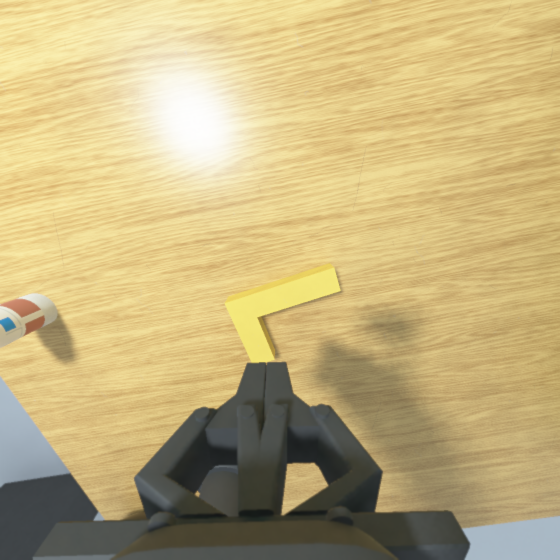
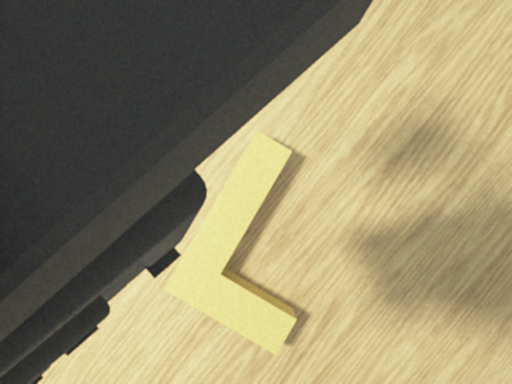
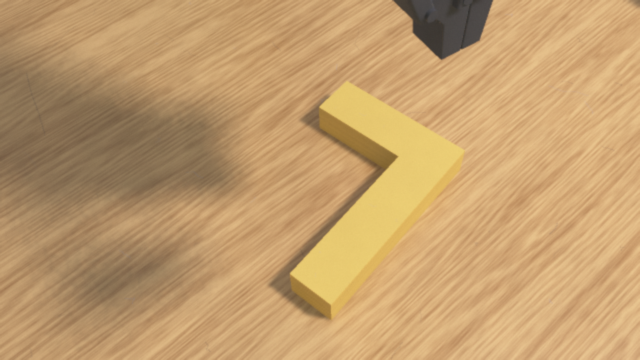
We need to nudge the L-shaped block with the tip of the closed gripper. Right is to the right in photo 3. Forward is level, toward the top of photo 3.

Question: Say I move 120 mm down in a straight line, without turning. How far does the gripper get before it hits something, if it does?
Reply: All the way
